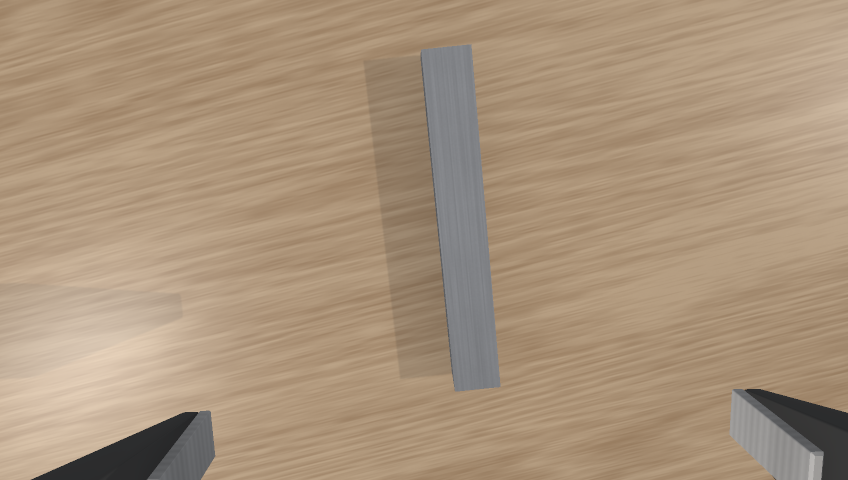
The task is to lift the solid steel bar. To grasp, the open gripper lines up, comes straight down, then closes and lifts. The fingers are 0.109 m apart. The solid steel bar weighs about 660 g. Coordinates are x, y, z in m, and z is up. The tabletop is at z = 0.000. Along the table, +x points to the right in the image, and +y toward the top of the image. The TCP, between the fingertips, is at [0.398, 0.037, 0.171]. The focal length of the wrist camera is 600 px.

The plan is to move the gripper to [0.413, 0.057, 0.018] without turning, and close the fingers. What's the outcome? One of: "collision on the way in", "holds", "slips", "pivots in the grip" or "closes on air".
holds

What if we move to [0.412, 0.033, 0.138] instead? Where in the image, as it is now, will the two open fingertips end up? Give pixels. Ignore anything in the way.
[310, 385] and [718, 369]

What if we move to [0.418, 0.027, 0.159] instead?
[320, 449] and [785, 430]

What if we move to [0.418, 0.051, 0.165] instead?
[314, 362] and [814, 342]

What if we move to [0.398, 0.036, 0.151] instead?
[244, 399] and [689, 380]

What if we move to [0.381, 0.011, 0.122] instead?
[218, 434] and [583, 419]

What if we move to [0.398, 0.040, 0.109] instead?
[278, 328] and [627, 314]
